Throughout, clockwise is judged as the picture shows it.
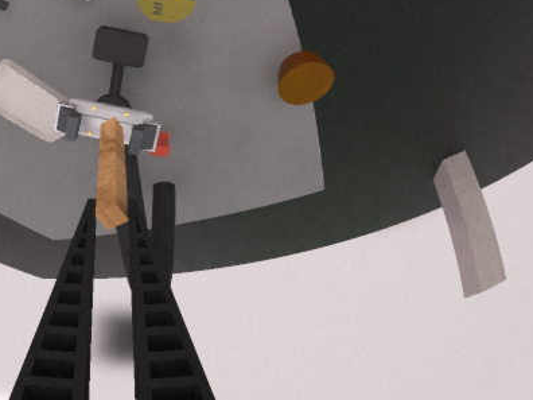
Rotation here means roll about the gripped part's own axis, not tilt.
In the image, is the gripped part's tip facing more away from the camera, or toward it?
away
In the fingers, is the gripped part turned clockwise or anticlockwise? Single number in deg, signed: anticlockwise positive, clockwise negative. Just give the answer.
32
